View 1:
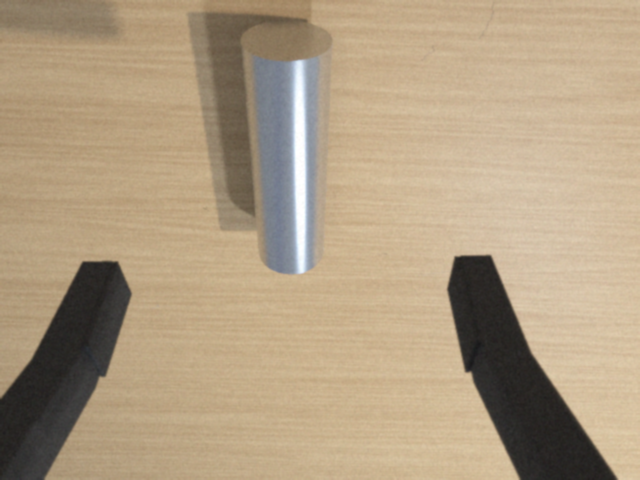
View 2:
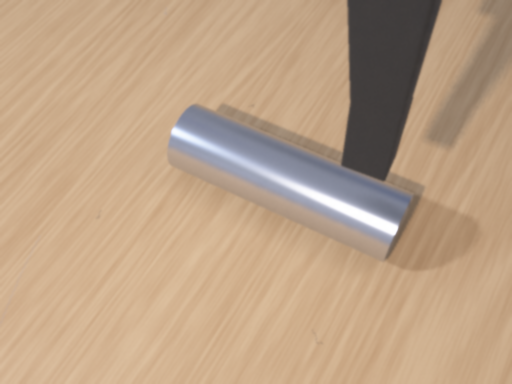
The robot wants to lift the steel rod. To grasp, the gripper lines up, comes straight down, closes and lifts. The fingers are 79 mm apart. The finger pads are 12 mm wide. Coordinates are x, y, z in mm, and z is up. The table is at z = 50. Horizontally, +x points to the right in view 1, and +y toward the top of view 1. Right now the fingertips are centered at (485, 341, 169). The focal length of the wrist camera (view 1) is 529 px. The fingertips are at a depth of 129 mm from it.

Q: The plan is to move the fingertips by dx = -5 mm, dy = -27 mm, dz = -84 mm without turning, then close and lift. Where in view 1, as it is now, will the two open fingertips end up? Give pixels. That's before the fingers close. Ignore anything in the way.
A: (186, 160) and (388, 157)

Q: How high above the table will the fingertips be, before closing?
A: 36 mm

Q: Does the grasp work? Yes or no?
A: No
